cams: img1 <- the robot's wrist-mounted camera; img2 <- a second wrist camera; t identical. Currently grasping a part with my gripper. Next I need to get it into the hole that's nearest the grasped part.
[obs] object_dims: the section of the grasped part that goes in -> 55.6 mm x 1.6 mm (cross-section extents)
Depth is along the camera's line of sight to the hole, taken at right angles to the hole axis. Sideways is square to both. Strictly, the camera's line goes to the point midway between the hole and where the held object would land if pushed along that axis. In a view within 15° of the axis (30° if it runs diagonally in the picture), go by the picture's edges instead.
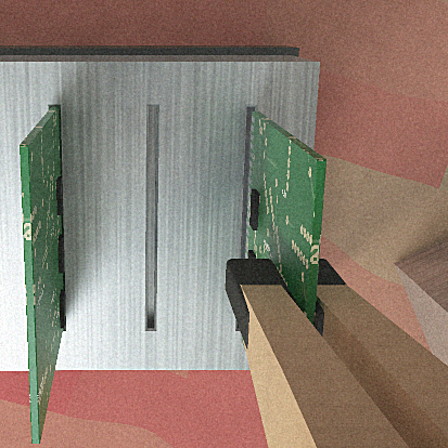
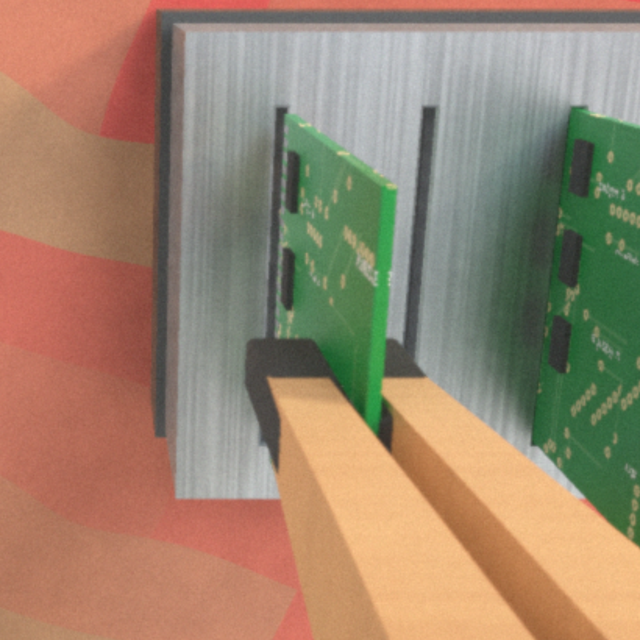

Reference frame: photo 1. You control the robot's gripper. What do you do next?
It's lined up and straight, so guide it straight in.
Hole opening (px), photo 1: (246, 222)
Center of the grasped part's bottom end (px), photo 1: (249, 230)
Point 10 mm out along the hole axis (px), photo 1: (252, 233)
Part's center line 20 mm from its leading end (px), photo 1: (264, 255)
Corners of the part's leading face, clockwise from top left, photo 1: (251, 114), (258, 114), (247, 336), (241, 336)
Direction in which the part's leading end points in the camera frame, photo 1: [0.00, -0.29, 0.96]
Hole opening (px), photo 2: (274, 283)
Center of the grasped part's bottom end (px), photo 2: (281, 293)
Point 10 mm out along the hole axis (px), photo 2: (284, 300)
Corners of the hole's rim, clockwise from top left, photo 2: (276, 111), (288, 111), (272, 441), (261, 441)
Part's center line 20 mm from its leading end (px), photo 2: (303, 332)
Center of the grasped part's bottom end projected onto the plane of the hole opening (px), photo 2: (275, 282)
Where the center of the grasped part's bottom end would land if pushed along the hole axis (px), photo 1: (245, 223)
